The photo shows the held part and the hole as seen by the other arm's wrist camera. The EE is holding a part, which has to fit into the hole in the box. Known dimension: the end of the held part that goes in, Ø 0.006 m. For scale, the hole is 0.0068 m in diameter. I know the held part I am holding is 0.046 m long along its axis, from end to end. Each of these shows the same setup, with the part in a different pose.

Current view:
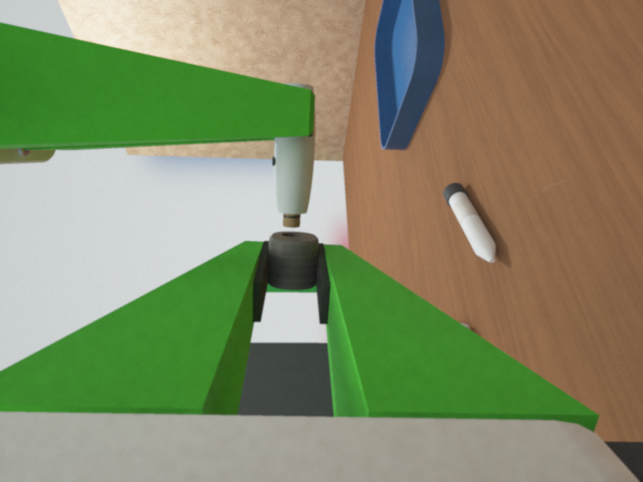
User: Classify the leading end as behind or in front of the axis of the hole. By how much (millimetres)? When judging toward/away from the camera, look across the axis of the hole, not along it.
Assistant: Behind, 0.1 mm
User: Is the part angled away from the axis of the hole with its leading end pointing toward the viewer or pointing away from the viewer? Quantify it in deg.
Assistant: 0°
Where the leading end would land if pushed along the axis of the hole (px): (291, 234)
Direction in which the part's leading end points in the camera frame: [-0.06, 0.98, 0.21]

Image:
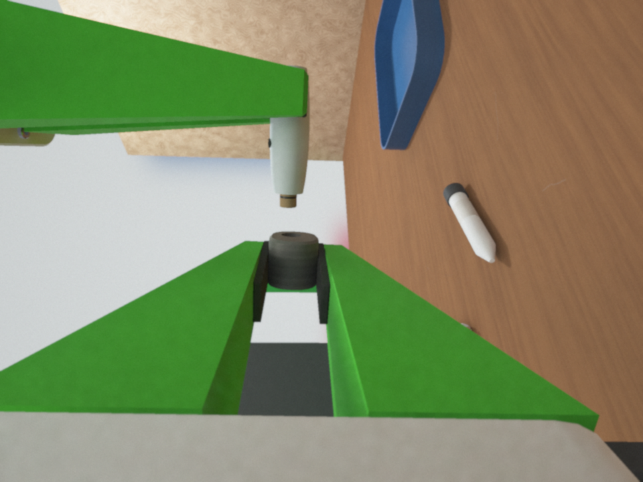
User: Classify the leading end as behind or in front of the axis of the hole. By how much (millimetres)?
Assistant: Behind, 5.7 mm
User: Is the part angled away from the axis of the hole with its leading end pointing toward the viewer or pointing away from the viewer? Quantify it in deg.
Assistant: Away, 3°
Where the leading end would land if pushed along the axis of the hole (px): (287, 231)
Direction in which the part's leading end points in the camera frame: [-0.04, 0.97, 0.25]

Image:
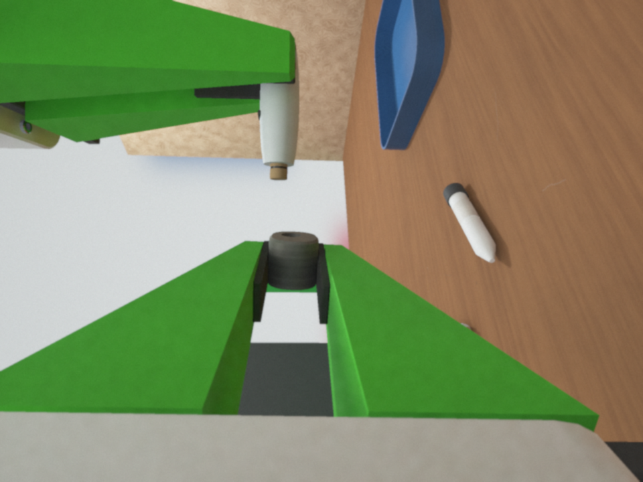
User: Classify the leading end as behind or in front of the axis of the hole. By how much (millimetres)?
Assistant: Behind, 2.1 mm
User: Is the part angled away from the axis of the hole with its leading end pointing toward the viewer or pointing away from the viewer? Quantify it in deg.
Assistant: Toward, 12°
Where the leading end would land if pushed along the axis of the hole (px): (276, 233)
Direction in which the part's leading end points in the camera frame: [-0.02, 1.00, 0.00]

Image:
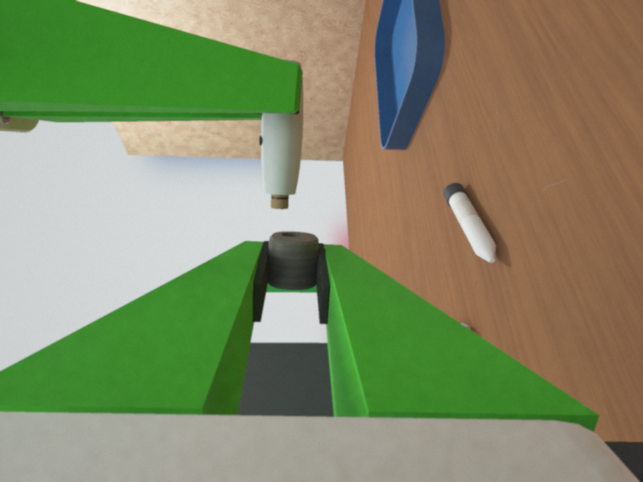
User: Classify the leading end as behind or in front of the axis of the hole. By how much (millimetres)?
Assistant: In front, 1.3 mm
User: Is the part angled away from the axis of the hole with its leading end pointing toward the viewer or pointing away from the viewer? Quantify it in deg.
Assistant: 0°
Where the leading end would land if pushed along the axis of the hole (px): (278, 235)
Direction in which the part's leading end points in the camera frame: [-0.06, 0.98, 0.21]

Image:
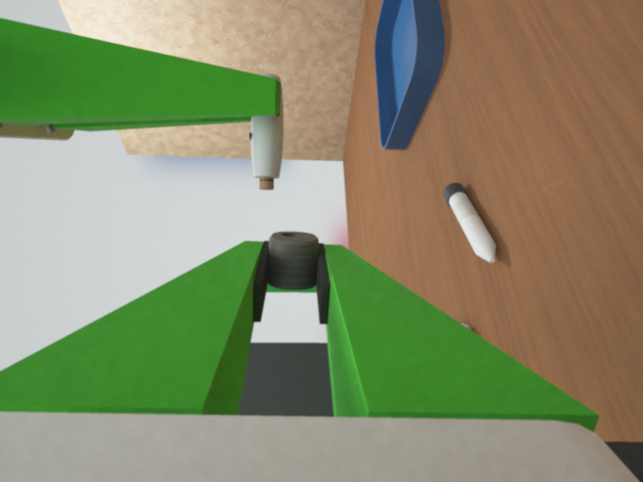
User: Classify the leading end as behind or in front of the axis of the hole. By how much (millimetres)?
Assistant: Behind, 33.5 mm
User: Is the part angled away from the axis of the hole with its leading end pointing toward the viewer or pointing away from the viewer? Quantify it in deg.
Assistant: Toward, 10°
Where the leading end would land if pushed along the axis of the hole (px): (265, 218)
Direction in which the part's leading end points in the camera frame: [-0.02, 1.00, 0.03]

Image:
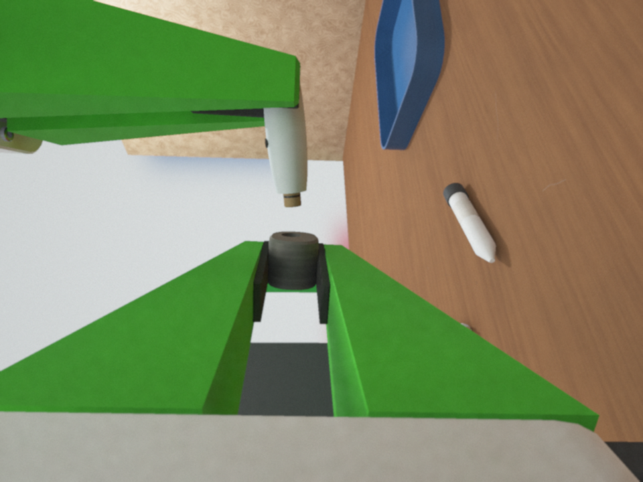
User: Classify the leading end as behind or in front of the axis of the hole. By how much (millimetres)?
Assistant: Behind, 1.8 mm
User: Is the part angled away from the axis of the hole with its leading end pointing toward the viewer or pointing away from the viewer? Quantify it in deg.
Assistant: Away, 1°
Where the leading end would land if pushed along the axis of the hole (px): (291, 233)
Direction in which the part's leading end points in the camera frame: [0.08, 0.97, 0.24]
